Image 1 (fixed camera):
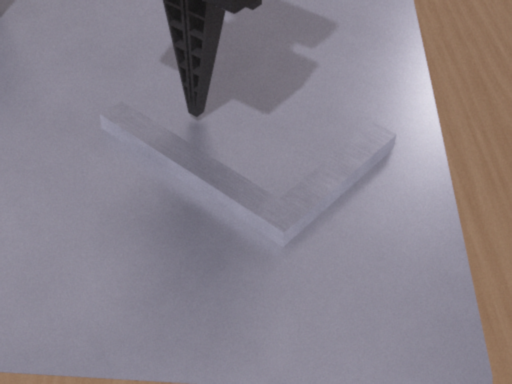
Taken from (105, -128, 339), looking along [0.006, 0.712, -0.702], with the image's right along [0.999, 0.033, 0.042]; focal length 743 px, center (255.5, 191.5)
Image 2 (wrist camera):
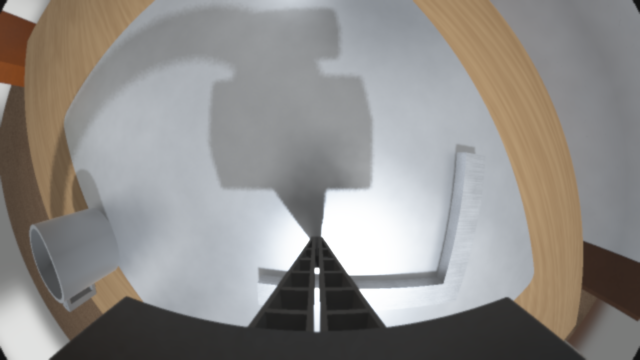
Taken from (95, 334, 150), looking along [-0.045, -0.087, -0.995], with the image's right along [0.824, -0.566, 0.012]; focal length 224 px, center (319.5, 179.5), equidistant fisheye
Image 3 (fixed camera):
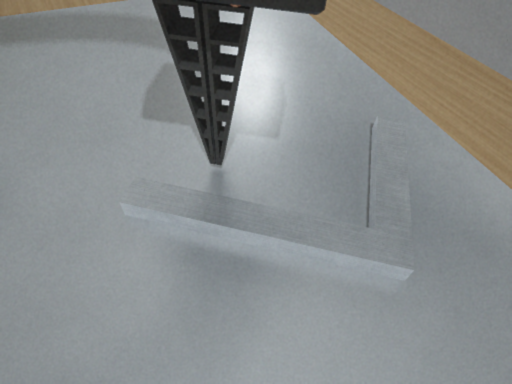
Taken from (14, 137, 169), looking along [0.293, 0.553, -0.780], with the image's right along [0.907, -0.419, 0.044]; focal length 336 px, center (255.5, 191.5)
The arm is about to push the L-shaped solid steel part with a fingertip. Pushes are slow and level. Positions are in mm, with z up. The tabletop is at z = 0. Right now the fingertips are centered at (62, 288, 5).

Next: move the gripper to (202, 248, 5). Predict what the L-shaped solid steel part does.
It slides, and turns clockwise by about 15° (seen from above).
